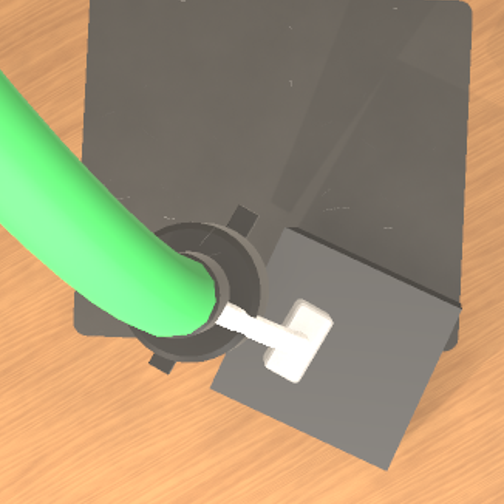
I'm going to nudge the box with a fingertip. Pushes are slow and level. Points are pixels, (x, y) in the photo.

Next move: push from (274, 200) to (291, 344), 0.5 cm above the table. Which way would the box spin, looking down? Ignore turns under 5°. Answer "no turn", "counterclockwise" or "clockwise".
counterclockwise
